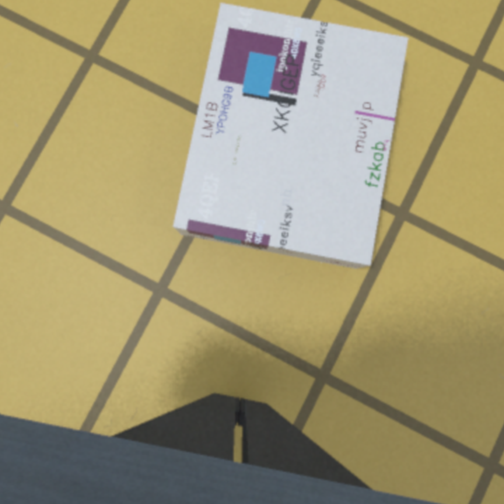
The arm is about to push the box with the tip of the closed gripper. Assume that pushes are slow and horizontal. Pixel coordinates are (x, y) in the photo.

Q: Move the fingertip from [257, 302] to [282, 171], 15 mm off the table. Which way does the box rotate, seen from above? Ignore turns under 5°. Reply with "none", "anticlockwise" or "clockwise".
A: none

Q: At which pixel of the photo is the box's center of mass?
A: [290, 139]

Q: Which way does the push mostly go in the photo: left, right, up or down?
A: up
